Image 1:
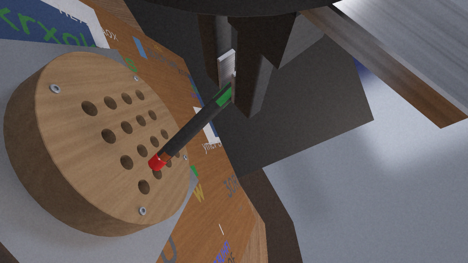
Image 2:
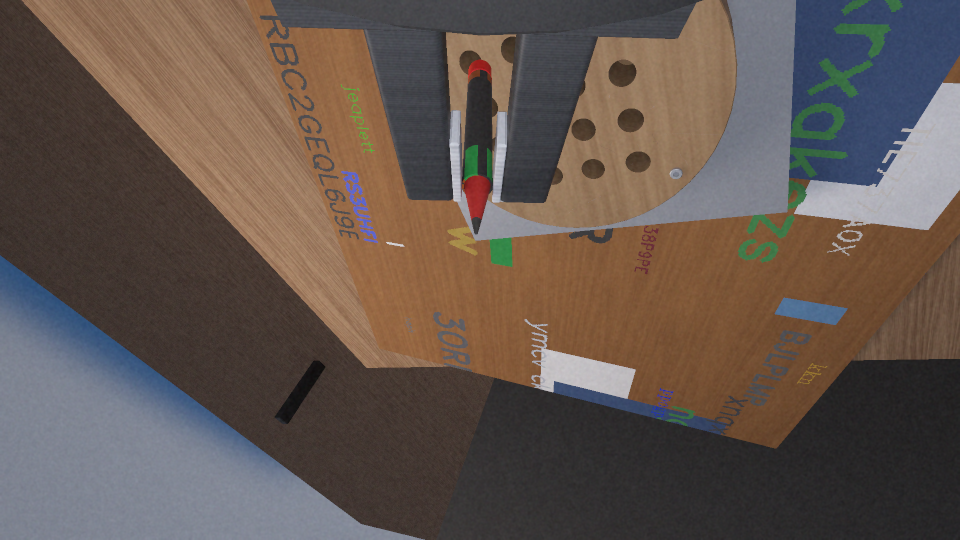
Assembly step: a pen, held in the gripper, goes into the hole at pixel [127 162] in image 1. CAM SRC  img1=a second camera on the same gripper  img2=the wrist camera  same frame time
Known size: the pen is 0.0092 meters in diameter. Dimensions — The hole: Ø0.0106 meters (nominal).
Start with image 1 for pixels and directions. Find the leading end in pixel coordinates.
(152,166)

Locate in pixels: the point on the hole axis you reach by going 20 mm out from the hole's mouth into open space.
(151,149)

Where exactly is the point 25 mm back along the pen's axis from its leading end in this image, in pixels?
(179,140)

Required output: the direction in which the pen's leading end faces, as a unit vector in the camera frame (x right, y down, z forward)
[-0.72, 0.68, 0.12]

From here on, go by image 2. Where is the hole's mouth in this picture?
(513,50)

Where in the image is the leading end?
(480,70)

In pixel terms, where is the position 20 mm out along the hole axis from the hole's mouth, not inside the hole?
(498,69)

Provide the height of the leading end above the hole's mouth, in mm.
14.4 mm

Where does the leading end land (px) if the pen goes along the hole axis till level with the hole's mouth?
(491,56)

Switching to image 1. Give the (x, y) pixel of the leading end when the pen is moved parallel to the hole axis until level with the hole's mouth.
(135,174)

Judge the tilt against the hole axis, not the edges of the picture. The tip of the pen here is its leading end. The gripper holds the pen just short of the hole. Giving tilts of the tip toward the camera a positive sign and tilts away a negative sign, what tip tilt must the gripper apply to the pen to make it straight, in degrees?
-7.5°

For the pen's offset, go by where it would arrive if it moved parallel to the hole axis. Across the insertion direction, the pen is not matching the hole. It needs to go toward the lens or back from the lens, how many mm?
Toward the lens, 1.5 mm.

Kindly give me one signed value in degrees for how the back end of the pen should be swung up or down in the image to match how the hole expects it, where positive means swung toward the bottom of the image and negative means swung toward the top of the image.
+16.8°

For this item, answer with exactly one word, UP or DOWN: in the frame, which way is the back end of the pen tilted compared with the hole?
UP
